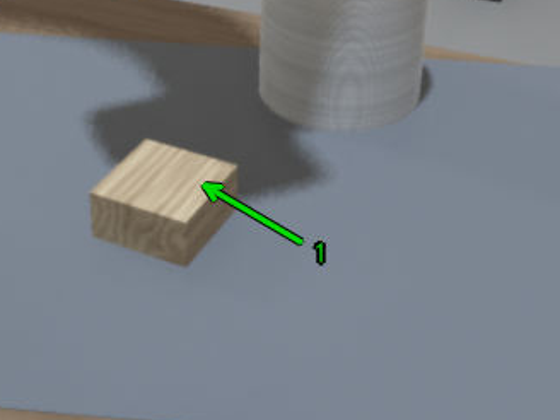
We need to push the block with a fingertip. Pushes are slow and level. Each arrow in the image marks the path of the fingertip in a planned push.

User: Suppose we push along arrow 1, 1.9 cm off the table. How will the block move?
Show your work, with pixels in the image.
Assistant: The push goes from (300, 241) to (205, 185).
In the image, it goes mostly left.
The center of mass is at (165, 200). Projected to the push's height, it's at (164, 186).
The push's line passes above the center of mass.
Pushing left, above the center of mass, turns it counterclockwise.
Answer: It slides, and turns counterclockwise by about 20° (seen from above).
